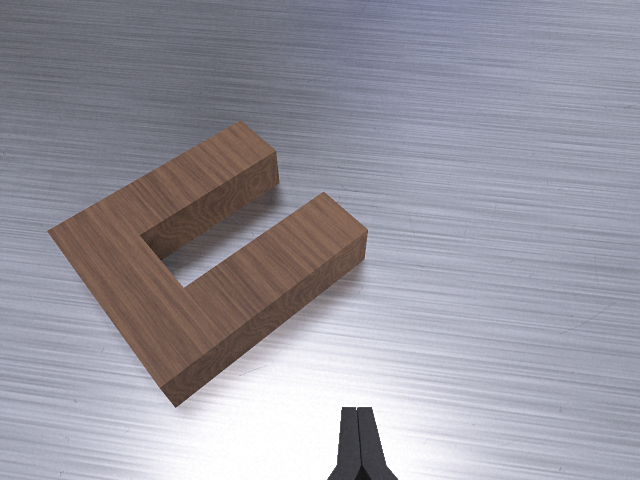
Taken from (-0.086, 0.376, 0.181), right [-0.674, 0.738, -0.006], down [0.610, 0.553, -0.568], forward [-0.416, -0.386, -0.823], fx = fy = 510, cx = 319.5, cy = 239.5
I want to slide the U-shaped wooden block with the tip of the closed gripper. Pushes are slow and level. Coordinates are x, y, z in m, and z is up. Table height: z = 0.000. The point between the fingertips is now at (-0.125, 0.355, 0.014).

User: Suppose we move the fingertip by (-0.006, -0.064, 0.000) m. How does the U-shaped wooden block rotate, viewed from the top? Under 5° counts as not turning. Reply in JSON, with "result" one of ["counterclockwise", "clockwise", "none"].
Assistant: {"result": "none"}

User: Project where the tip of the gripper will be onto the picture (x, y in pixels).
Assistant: (234, 292)

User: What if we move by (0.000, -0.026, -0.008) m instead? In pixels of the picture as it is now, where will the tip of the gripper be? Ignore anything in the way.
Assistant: (298, 380)
